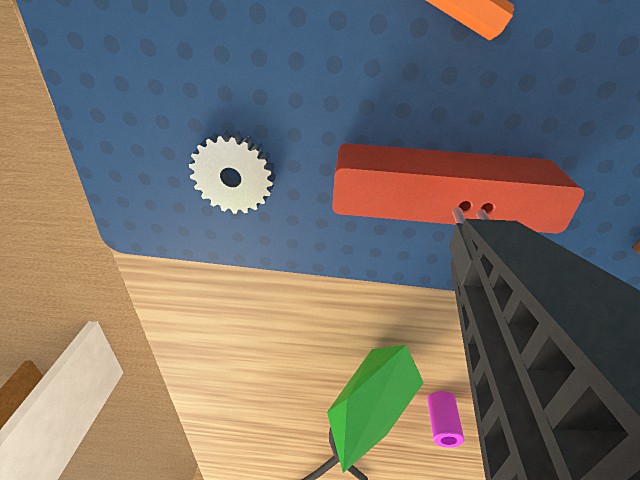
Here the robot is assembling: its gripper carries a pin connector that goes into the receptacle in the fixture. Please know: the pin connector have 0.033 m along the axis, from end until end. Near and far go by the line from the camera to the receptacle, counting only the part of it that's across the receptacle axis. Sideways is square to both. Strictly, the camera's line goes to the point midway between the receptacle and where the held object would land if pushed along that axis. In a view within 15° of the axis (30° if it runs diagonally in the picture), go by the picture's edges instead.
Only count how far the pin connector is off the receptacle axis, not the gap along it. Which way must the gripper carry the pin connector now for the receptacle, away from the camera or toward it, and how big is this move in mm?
Away from the camera, 5.6 mm.

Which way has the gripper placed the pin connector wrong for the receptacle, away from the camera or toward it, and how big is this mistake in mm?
Toward the camera, 5.6 mm.

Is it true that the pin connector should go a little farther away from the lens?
Yes

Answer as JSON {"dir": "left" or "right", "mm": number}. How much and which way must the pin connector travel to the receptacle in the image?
{"dir": "right", "mm": 2.9}
